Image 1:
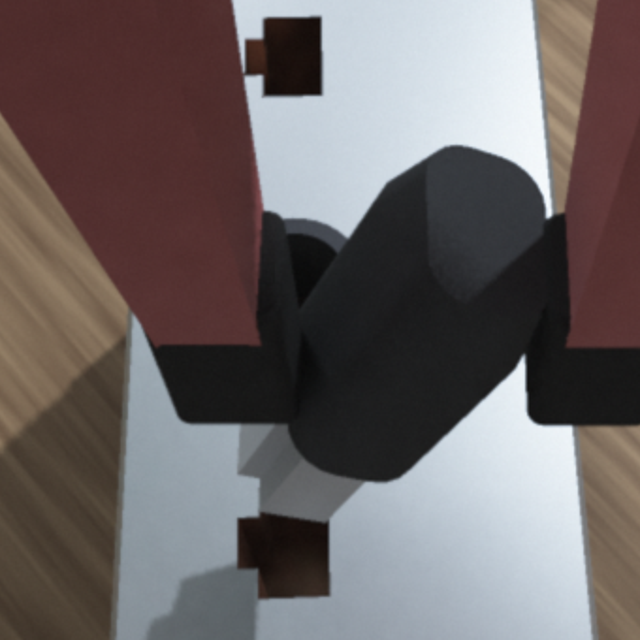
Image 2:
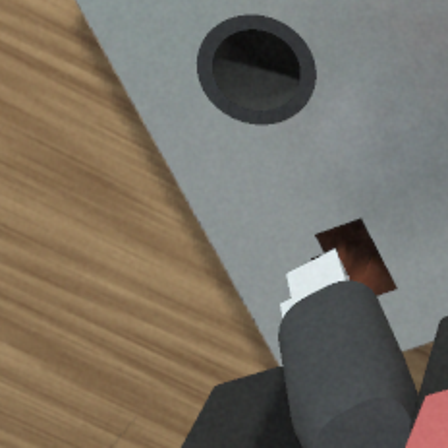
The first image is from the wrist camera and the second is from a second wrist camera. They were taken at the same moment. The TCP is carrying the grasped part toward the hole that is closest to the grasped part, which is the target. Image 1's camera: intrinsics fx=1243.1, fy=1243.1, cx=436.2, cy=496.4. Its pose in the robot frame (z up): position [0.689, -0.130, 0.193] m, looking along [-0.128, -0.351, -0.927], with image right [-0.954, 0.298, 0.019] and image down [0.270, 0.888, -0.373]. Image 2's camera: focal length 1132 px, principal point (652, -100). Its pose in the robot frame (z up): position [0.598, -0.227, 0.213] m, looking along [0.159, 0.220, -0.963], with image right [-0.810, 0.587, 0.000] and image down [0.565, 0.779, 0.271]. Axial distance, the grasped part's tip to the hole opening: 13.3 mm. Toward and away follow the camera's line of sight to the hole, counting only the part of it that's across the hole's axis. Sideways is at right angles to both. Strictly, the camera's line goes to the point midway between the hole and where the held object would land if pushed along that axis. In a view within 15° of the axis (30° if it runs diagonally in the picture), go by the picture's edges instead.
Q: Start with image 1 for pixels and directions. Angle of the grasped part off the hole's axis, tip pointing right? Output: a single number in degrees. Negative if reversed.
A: -24

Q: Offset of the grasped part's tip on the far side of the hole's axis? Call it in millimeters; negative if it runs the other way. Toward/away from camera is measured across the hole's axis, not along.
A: 2.9

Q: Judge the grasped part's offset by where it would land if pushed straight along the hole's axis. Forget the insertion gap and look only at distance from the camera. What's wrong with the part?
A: Too far from the camera.

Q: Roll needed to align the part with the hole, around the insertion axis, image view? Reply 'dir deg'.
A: ccw 2

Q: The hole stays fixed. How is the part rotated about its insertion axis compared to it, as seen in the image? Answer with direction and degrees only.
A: clockwise 2 degrees

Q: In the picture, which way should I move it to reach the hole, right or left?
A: left

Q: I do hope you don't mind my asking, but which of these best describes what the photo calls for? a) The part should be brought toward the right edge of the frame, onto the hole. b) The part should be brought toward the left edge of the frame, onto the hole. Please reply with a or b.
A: b
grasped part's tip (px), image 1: (293, 461)
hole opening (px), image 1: (293, 541)
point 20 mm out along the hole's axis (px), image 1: (274, 464)
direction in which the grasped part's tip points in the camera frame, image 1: [-0.43, 0.37, 0.82]
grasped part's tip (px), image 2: (328, 298)
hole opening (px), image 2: (356, 261)
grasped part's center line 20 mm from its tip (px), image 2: (348, 369)
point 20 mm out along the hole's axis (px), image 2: (316, 353)
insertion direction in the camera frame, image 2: [0.00, -0.27, 0.96]
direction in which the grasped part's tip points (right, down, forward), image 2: [-0.38, -0.08, 0.92]
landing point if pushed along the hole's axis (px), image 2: (354, 241)
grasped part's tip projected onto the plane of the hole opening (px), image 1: (304, 512)
